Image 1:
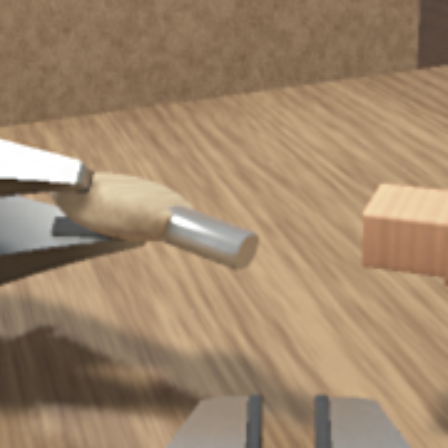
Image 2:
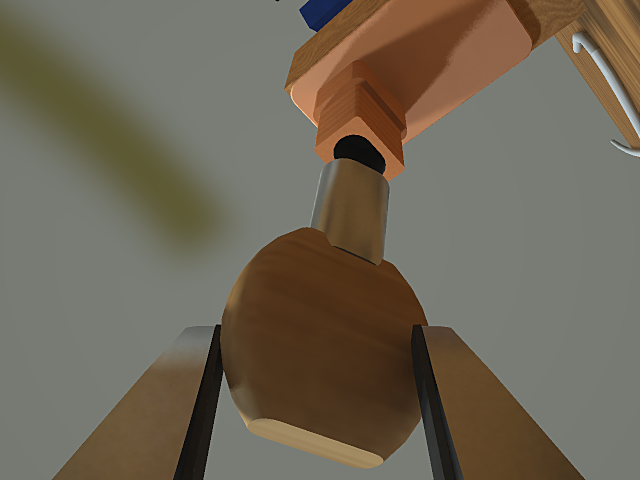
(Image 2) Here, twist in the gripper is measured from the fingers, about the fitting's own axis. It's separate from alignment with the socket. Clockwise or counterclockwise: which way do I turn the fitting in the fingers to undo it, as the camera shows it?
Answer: counterclockwise
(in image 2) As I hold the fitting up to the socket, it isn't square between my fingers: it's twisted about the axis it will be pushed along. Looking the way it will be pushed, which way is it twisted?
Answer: Clockwise
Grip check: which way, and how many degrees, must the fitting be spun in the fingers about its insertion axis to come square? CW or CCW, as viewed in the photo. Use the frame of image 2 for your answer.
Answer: CCW 27.1°
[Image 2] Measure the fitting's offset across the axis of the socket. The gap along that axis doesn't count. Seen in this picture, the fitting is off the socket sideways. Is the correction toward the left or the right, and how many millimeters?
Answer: Toward the right, 0.9 mm
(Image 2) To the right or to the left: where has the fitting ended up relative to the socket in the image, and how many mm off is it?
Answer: To the left, 0.9 mm
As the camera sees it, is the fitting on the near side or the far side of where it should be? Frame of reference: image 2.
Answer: the near side
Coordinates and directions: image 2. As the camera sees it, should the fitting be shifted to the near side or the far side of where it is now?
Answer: the far side
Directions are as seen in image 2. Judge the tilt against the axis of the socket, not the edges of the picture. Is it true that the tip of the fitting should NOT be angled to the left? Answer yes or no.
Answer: no
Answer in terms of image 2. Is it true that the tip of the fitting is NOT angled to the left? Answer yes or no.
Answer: yes
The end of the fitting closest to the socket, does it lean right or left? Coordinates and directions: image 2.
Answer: It leans right.
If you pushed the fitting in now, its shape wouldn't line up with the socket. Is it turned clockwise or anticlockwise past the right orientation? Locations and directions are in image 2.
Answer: It's turned anticlockwise past it.
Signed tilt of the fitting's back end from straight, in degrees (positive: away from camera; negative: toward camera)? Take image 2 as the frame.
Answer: +11.7°
